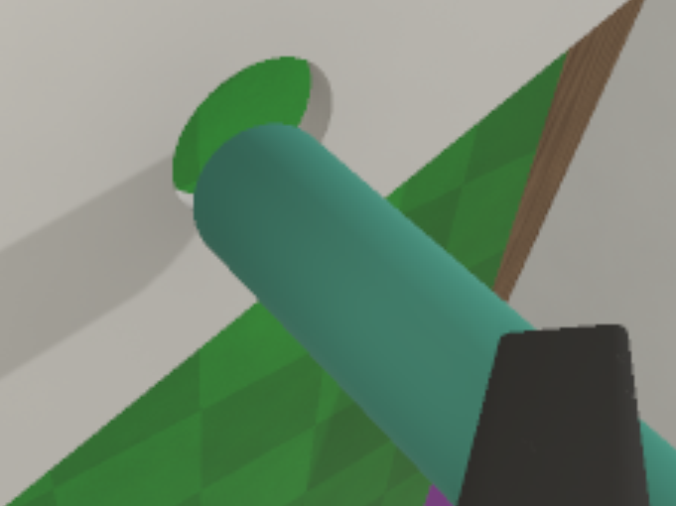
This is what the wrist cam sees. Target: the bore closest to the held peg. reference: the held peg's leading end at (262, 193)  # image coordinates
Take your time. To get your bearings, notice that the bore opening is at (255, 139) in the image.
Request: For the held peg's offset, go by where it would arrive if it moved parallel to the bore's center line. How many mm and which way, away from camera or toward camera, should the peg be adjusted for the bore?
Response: 2 mm toward the camera.

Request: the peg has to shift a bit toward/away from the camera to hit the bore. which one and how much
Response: toward, 2 mm

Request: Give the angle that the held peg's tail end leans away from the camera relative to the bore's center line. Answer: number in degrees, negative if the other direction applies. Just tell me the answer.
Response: -18

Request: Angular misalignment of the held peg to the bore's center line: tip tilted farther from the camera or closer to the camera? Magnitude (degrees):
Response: 18 degrees farther

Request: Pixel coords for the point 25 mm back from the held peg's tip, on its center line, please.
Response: (354, 281)

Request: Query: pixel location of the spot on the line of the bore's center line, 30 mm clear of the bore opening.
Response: (392, 281)

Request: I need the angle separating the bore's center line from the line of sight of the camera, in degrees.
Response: 55

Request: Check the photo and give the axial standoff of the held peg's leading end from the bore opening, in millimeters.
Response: 5

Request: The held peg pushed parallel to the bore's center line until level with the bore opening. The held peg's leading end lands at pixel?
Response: (238, 168)
